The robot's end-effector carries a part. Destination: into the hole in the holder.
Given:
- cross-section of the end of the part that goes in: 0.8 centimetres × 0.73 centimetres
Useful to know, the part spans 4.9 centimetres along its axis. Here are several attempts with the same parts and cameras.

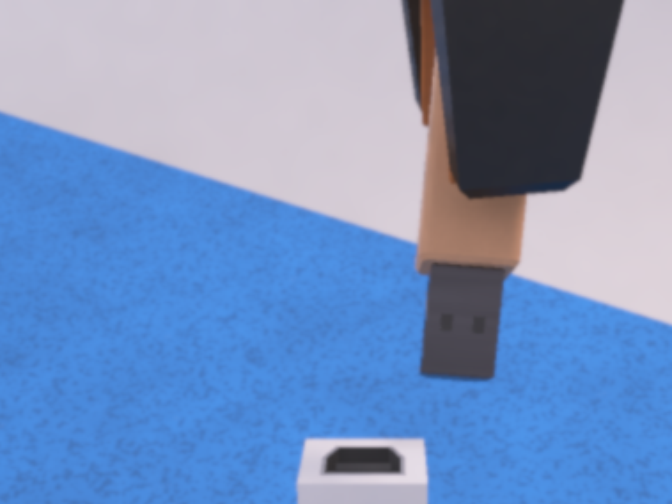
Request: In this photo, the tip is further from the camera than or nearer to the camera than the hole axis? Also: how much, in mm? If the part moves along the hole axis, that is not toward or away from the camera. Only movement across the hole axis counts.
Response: further, 2.4 mm
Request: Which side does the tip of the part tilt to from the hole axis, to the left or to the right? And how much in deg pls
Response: left, 4.3°
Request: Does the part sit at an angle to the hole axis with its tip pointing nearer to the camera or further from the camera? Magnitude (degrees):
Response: nearer, 21.1°

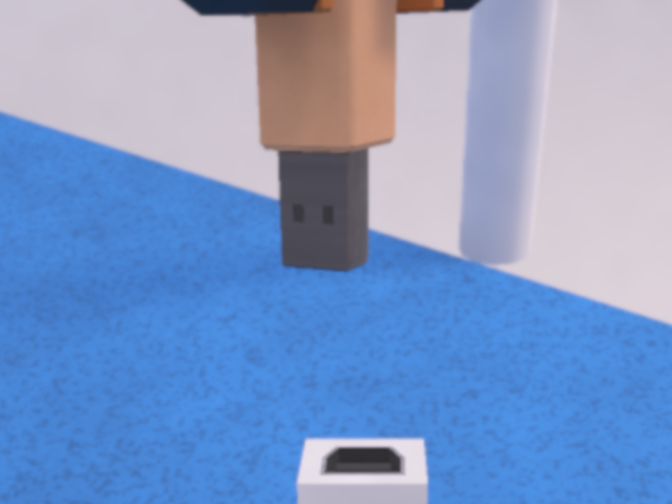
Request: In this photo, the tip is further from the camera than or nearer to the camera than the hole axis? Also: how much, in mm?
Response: further, 2.5 mm
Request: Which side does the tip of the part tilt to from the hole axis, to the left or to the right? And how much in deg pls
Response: 0.0°
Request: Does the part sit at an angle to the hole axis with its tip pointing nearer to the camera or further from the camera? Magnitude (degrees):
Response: 0.0°

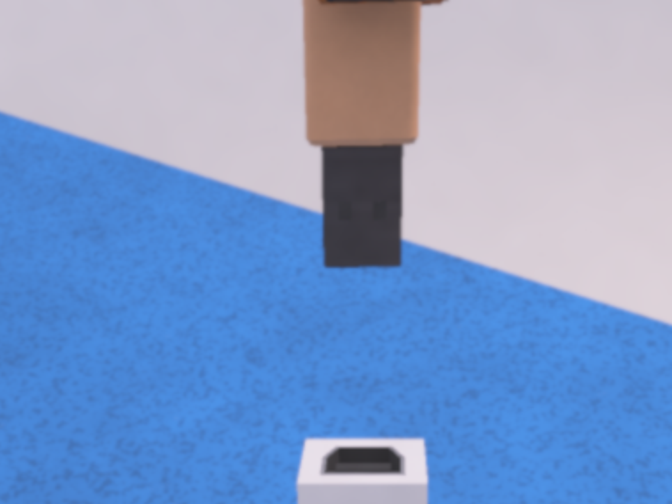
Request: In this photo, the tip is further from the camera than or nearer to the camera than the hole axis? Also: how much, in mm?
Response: 0.0 mm
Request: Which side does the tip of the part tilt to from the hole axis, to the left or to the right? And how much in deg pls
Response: 0.0°
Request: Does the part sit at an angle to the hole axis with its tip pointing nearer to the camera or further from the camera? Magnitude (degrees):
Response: 0.0°

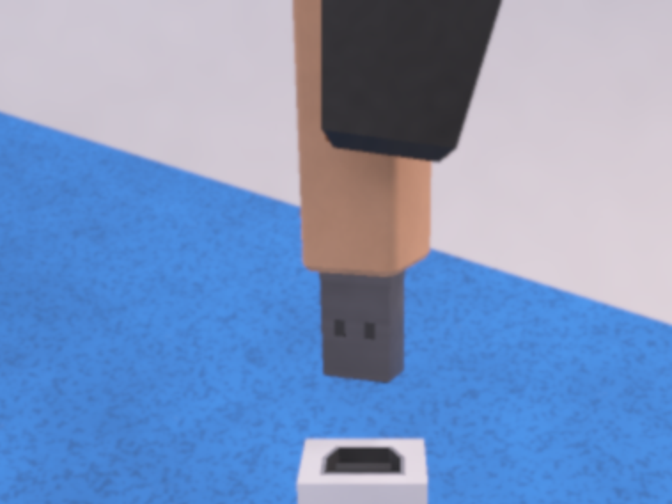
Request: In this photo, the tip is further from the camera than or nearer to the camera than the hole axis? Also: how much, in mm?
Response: further, 1.4 mm
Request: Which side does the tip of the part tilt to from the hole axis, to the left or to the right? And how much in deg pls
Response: right, 0.7°
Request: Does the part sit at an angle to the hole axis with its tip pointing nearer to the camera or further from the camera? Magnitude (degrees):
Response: further, 0.8°

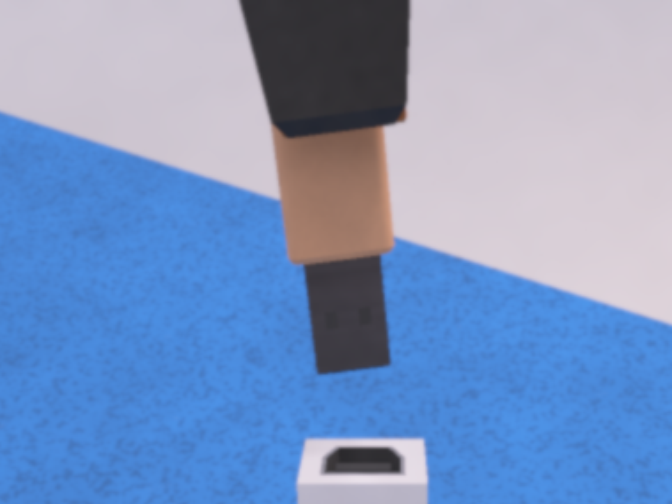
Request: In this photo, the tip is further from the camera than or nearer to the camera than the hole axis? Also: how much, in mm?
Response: nearer, 0.6 mm
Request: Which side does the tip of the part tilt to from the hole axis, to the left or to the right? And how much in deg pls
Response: right, 5.9°
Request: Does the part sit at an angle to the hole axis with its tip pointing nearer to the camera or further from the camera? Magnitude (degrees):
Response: nearer, 2.6°

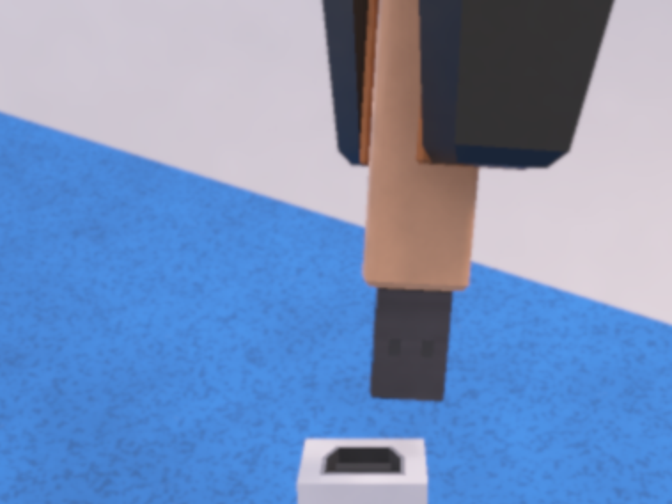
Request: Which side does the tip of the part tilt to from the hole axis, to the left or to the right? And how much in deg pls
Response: left, 3.5°
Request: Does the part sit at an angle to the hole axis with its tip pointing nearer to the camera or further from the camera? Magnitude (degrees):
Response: nearer, 7.9°

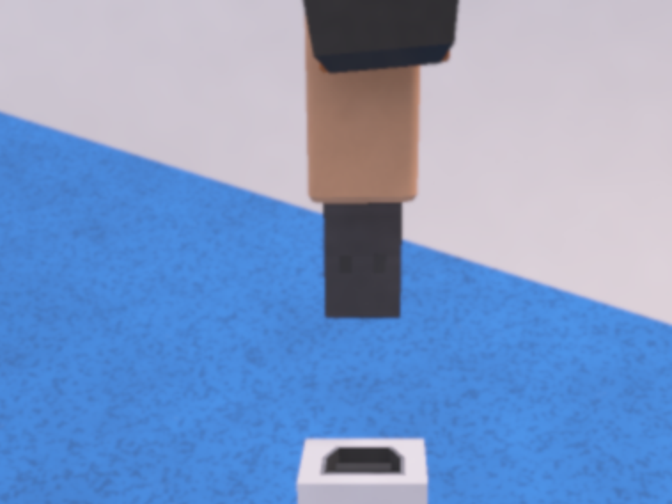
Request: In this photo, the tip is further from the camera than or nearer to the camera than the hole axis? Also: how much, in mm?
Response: 0.0 mm
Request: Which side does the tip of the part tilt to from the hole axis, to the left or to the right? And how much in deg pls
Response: left, 0.2°
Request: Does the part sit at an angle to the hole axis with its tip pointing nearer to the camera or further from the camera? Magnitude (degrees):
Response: nearer, 0.1°

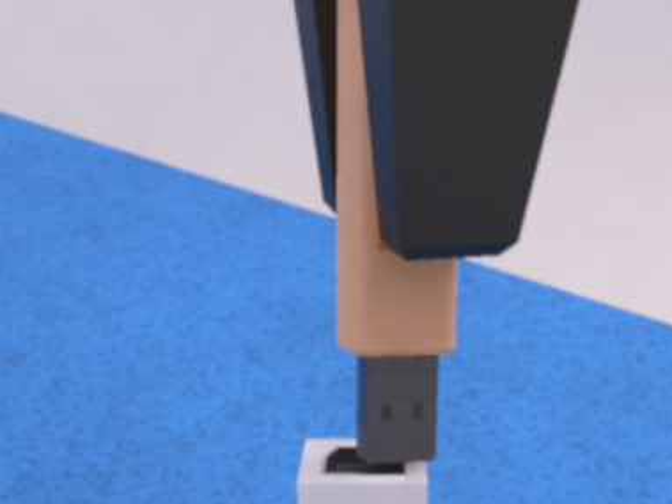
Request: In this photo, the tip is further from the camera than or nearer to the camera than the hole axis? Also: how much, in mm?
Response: nearer, 0.9 mm
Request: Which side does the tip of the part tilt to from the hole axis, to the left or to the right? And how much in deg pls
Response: left, 0.5°
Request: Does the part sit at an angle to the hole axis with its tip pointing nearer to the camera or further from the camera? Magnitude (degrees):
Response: nearer, 10.2°
